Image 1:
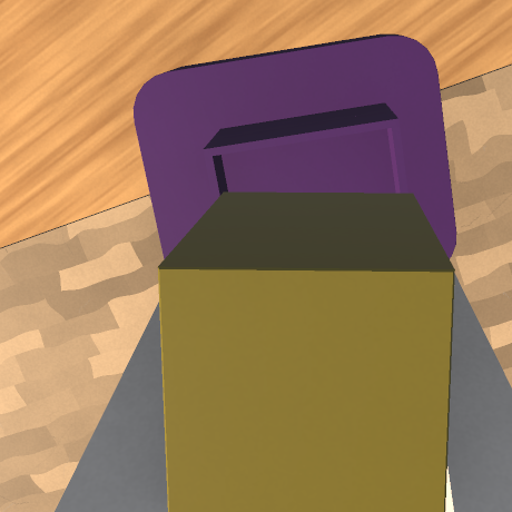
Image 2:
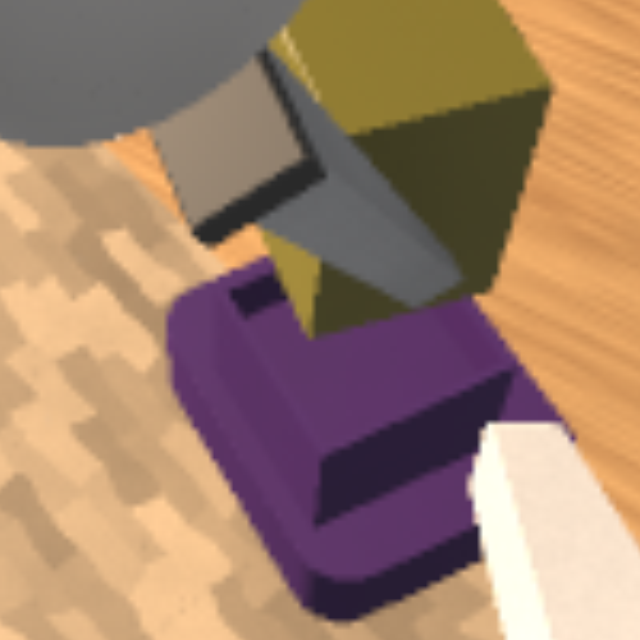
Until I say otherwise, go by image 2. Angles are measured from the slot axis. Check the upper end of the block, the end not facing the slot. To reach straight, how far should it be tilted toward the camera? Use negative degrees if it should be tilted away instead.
3.0°
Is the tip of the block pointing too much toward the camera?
Yes
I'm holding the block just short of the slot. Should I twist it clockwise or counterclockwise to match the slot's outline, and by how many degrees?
Counterclockwise, 9.0 degrees.
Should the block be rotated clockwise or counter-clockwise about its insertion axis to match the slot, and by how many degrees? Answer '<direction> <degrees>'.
counter-clockwise 9.0
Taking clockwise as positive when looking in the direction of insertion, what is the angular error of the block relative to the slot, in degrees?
9.0°
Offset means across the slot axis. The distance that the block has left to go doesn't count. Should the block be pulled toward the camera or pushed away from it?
pushed
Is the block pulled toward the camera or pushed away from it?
pulled
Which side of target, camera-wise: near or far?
Near.
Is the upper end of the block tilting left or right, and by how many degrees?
Right, 1.6 degrees
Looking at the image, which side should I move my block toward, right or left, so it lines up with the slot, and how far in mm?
Right, 2 mm
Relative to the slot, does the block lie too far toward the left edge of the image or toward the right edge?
It lies too far toward the left edge.
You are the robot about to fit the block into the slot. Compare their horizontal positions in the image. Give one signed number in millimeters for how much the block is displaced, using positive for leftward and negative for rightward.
+2 mm
